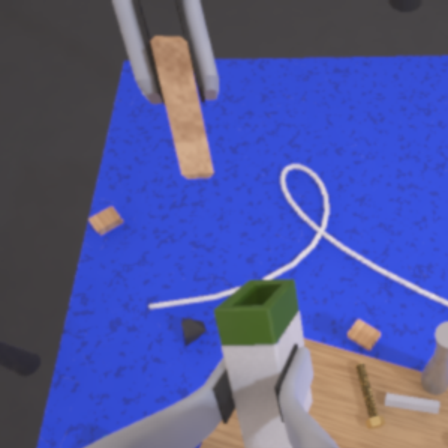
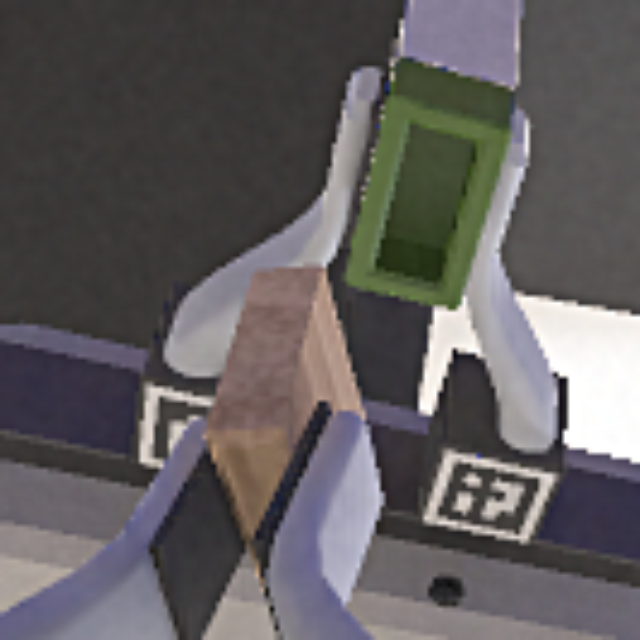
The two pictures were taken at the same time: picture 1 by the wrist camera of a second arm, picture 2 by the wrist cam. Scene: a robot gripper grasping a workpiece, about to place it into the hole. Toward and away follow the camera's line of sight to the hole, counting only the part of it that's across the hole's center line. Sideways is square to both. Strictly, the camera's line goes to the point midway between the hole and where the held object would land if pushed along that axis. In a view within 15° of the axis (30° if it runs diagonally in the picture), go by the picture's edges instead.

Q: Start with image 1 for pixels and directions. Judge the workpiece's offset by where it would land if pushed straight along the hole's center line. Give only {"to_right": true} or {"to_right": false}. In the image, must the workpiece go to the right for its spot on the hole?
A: {"to_right": true}
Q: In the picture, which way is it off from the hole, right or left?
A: left
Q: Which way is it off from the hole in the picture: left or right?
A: Left
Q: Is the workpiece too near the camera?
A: No
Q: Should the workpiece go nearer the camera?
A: Yes
